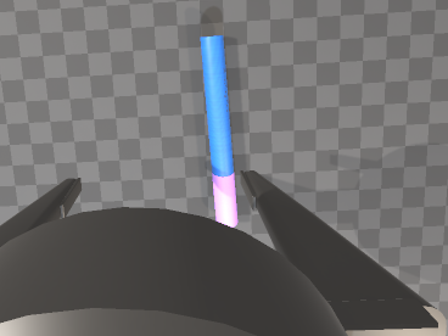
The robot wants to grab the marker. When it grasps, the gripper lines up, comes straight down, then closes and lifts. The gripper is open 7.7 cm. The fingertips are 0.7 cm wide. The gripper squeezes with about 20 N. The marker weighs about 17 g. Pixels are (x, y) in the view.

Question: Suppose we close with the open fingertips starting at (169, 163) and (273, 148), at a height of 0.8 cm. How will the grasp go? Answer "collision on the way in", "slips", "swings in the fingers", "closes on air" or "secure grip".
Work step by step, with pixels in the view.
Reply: Way in: clear.
The fingers overlap it by 0.8 cm from their tips.
Width at the pads: 1.5 cm
Once gripped, the pads press on it about 5° from head-on.
Weight: about 17 g
Center of mass: (219, 132), 1.7 cm horizontally from the middle of where it's gripped
The pads can hold that.
Answer: secure grip
